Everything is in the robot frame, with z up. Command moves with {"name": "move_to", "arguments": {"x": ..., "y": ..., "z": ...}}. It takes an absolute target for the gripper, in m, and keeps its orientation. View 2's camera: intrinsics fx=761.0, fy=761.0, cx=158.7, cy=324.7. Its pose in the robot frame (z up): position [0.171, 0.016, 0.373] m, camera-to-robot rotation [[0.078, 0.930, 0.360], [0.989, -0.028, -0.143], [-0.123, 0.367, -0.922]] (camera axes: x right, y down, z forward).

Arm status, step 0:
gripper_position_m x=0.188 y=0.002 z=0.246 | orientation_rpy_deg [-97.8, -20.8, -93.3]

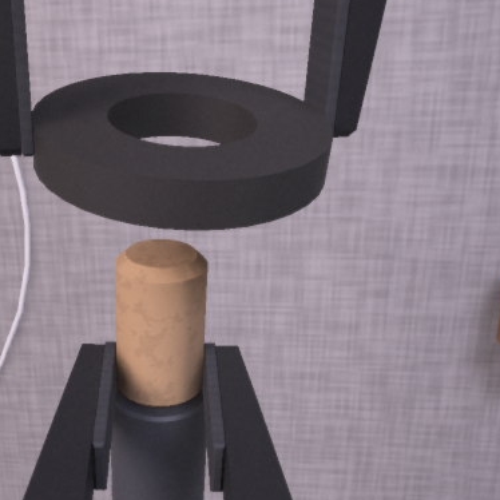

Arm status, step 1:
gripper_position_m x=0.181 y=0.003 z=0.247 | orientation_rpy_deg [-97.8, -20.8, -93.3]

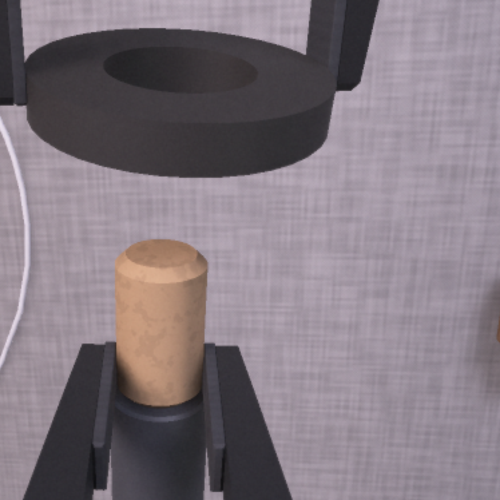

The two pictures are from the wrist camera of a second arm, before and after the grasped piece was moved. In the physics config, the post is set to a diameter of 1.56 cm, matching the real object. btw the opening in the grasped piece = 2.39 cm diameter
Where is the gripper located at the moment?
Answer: x=0.181 y=0.003 z=0.247

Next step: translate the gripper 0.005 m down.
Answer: {"name": "move_to", "arguments": {"x": 0.181, "y": 0.003, "z": 0.242}}
